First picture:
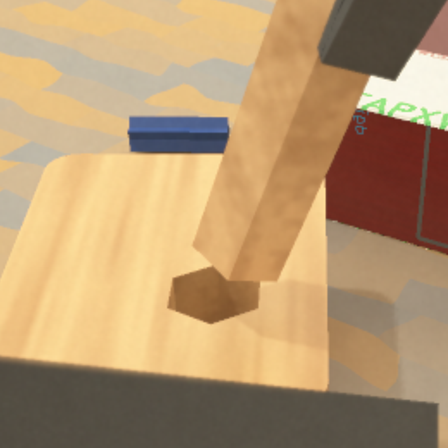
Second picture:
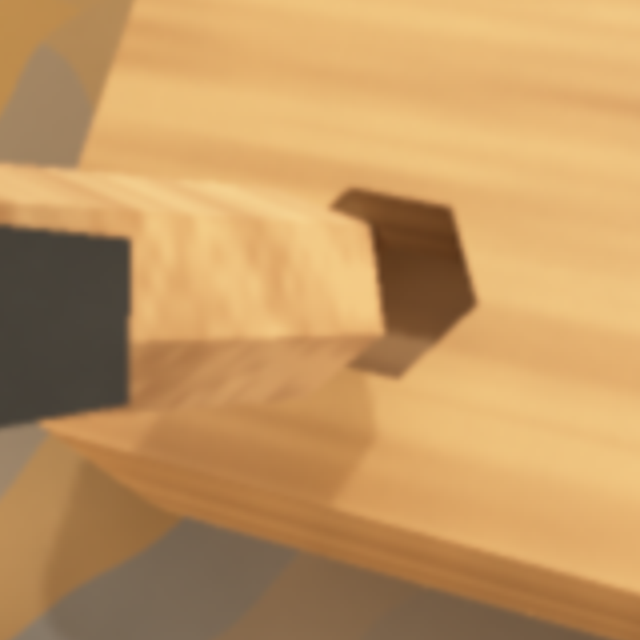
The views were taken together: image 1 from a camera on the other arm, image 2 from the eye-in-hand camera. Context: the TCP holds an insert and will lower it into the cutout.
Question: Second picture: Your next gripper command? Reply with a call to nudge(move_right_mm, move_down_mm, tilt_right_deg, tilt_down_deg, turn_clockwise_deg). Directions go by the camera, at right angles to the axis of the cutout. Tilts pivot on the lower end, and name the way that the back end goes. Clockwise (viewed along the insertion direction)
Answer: nudge(4.6, -4.0, 15, -15, -11)
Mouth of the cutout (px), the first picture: (214, 293)
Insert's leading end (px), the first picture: (241, 247)
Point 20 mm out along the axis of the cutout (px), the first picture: (206, 192)
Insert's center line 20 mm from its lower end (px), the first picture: (278, 153)
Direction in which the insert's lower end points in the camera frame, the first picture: [-0.34, 0.56, 0.75]
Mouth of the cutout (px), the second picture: (373, 281)
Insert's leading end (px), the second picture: (291, 293)
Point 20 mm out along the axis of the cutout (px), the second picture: (318, 202)
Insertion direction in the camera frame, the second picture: [0.42, 0.29, 0.86]
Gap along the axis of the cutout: 1.12 cm
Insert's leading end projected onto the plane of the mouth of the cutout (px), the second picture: (323, 332)
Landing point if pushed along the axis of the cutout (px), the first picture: (244, 302)

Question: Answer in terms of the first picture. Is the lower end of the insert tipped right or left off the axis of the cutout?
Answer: Left
